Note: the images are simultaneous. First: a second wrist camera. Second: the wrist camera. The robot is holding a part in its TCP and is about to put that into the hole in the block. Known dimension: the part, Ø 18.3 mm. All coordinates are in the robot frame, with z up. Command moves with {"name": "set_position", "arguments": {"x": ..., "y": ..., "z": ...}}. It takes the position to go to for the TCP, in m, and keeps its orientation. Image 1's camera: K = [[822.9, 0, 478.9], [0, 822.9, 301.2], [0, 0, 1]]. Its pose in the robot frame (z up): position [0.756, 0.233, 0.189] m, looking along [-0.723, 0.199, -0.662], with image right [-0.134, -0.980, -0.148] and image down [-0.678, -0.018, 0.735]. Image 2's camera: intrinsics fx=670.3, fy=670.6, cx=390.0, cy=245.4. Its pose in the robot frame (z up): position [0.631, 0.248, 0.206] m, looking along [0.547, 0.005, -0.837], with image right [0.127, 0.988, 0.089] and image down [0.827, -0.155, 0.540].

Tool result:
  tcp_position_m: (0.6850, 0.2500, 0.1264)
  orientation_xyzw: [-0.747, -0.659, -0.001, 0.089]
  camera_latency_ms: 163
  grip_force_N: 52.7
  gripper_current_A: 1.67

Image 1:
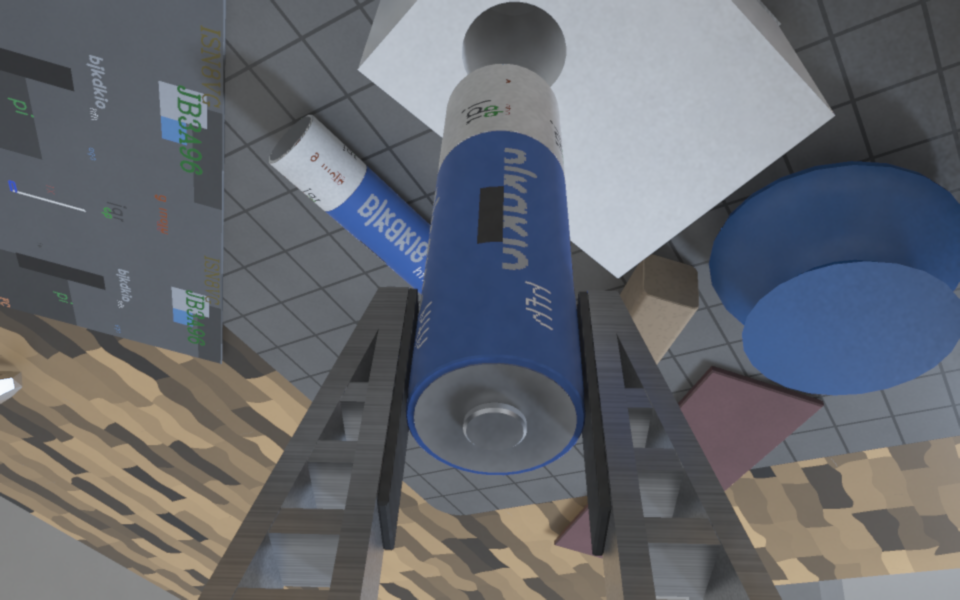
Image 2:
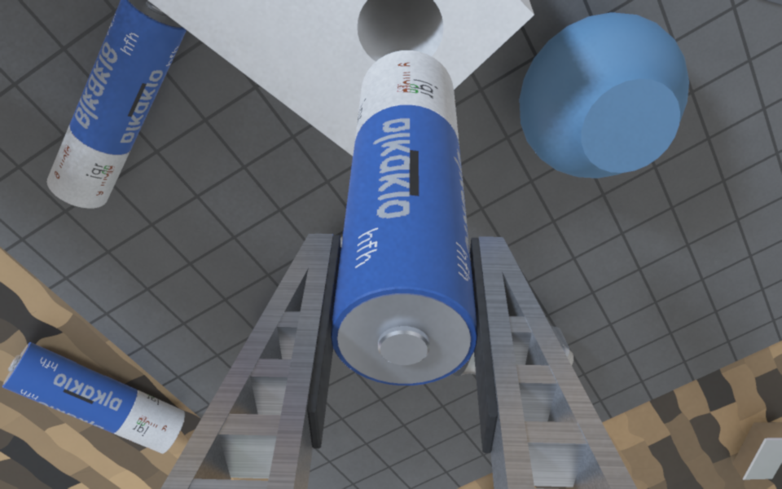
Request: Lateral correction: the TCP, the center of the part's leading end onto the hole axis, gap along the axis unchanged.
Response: {"name": "set_position", "arguments": {"x": 0.6832, "y": 0.2483, "z": 0.1264}}

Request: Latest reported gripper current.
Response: 1.67 A

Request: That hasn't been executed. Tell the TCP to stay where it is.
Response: {"name": "set_position", "arguments": {"x": 0.6850, "y": 0.2500, "z": 0.1264}}
